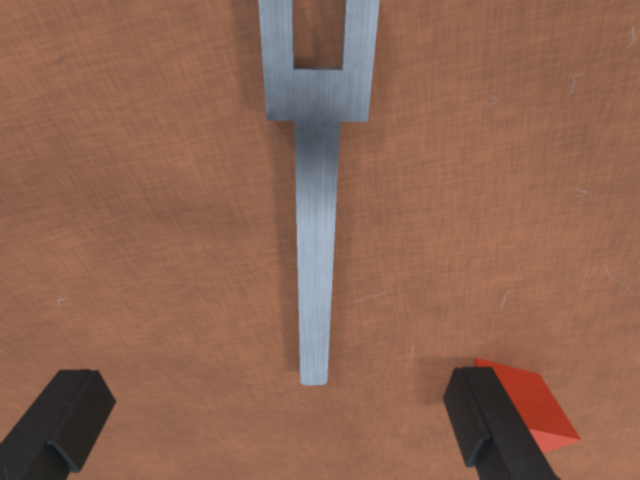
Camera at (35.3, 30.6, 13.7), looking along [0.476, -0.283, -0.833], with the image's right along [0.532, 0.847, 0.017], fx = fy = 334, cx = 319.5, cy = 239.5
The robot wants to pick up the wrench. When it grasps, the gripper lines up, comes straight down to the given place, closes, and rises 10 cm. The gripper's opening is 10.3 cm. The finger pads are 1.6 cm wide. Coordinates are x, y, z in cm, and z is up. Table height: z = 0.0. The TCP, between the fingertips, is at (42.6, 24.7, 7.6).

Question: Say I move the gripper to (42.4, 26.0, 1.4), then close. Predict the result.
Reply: The fingers miss it, and close on air.

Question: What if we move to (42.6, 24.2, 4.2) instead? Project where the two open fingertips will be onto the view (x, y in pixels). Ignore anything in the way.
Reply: (145, 309) and (407, 309)

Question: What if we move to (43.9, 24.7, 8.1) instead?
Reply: (134, 420) and (466, 417)

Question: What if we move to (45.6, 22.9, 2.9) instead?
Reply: (185, 338) and (401, 337)

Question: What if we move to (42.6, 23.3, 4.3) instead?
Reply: (128, 320) and (387, 319)

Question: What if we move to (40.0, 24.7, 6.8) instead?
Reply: (46, 313) and (406, 312)

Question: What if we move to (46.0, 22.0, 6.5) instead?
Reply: (147, 423) and (404, 420)

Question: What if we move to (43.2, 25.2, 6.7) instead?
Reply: (149, 362) and (459, 360)
